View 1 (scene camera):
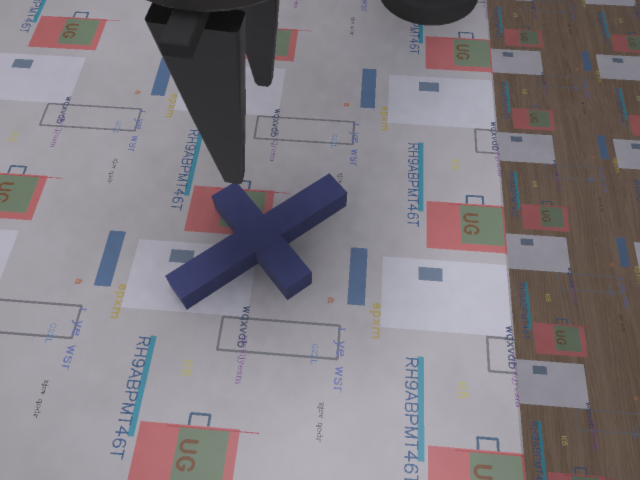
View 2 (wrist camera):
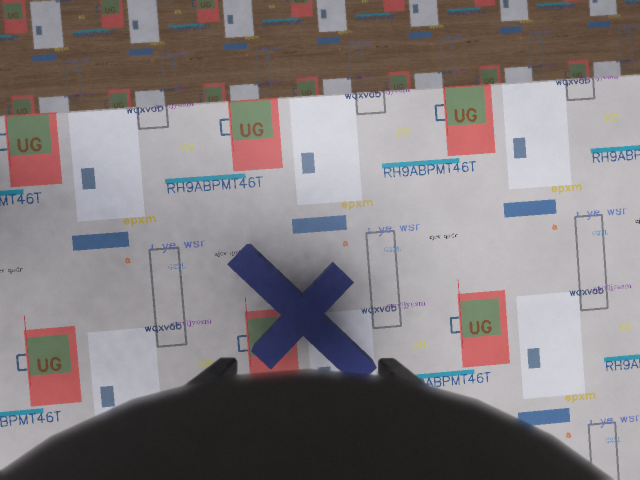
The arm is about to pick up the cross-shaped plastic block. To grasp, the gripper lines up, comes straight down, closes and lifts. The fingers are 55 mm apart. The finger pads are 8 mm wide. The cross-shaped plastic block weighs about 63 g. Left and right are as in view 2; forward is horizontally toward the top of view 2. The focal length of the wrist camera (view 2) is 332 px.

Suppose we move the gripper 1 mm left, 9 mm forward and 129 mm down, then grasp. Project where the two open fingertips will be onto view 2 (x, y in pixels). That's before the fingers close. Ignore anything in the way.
(271, 290) and (342, 290)

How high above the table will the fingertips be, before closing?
0 mm

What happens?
A finger hits the cross-shaped plastic block on the way in.
